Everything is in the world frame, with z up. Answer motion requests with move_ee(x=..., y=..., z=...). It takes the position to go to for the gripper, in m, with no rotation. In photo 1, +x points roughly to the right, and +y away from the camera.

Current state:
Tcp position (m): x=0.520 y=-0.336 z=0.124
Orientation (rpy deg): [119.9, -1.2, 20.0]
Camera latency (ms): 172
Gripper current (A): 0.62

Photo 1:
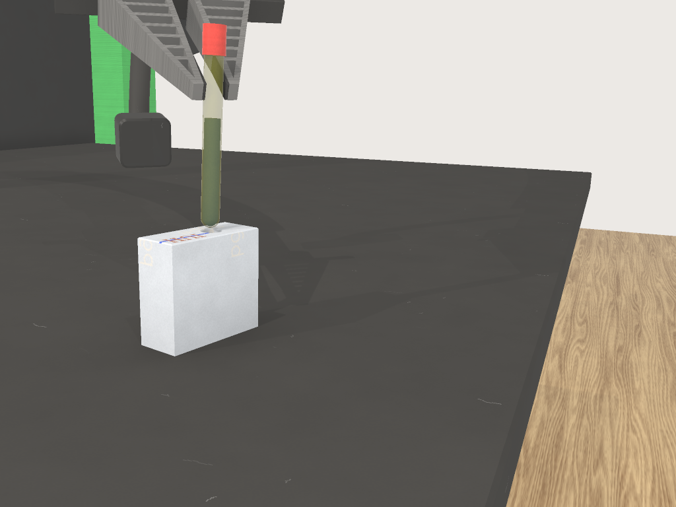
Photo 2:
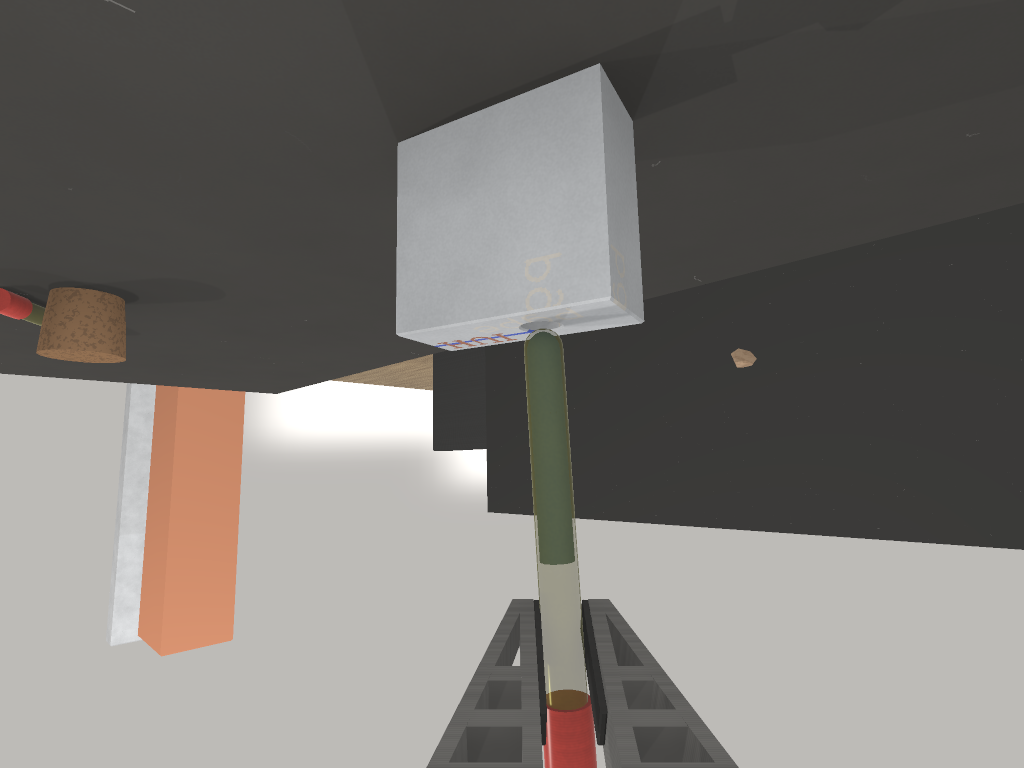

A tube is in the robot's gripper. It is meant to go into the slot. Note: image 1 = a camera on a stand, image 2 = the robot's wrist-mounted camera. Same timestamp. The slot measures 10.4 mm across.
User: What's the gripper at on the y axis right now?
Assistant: -0.336
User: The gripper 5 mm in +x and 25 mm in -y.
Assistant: move_ee(x=0.525, y=-0.361, z=0.124)
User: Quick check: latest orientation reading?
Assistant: [119.9, -1.2, 20.0]
